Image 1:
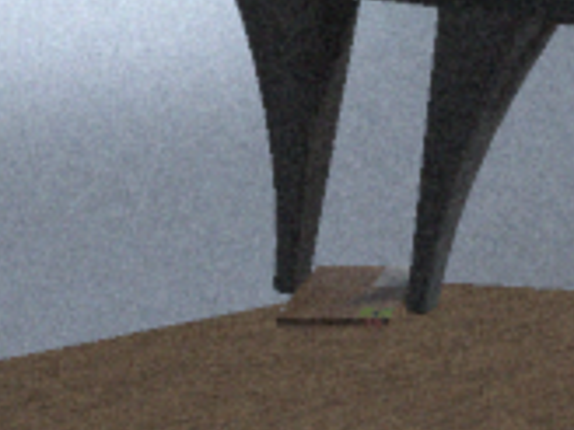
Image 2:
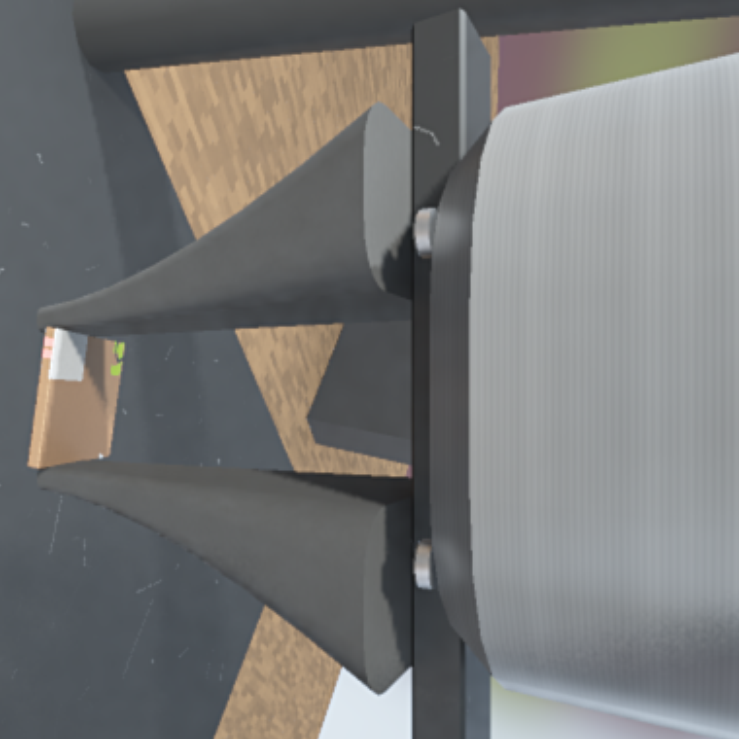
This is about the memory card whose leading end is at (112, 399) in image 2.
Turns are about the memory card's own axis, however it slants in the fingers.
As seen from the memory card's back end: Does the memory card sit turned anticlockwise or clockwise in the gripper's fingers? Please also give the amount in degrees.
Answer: 8° clockwise

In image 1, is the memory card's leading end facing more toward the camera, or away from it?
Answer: Toward

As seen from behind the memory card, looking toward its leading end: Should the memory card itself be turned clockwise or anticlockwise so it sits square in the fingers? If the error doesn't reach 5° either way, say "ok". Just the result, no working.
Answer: Anticlockwise

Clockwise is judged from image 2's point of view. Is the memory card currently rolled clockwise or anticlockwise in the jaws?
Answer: Clockwise
